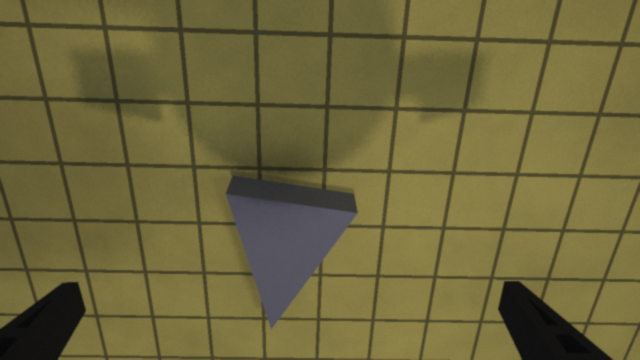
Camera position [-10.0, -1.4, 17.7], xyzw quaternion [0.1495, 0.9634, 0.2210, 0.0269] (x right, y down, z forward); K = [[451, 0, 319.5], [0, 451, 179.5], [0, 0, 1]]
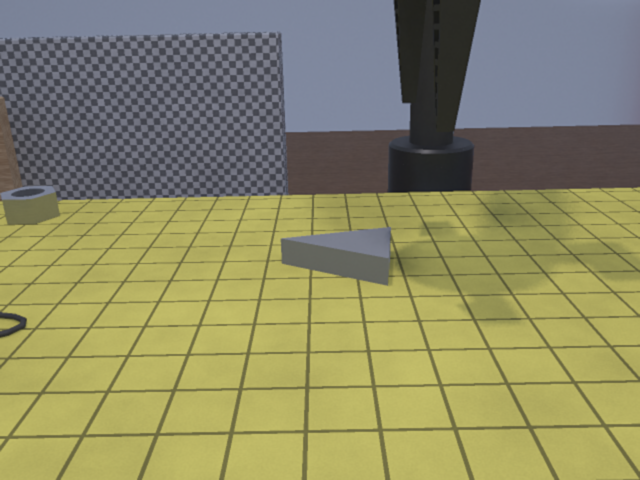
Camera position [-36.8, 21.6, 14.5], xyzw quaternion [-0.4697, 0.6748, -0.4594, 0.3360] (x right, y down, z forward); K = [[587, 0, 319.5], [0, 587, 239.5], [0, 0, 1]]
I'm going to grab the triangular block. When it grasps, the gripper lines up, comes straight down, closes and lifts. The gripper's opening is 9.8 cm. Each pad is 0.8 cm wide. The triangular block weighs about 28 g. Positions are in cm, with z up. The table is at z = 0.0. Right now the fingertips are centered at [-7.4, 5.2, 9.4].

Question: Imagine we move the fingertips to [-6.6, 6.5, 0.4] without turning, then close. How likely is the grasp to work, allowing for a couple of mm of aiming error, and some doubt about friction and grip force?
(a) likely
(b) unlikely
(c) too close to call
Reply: c

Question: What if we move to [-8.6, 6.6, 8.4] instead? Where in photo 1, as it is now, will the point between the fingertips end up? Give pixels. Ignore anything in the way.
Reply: [355, 300]

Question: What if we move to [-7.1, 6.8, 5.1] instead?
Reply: [304, 248]

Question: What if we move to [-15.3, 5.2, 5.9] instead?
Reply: [560, 146]

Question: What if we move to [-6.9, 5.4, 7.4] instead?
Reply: [281, 258]

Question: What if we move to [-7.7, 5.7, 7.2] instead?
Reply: [310, 255]

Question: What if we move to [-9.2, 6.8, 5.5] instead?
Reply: [364, 239]

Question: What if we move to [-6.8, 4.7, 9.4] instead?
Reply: [261, 286]

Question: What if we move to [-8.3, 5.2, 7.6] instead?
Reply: [325, 244]
